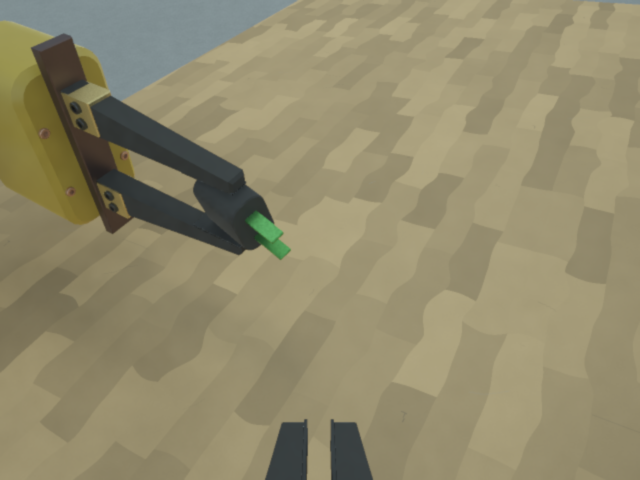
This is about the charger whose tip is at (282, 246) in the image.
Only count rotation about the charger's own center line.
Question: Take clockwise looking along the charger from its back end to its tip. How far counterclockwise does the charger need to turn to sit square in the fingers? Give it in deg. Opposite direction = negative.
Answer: +16
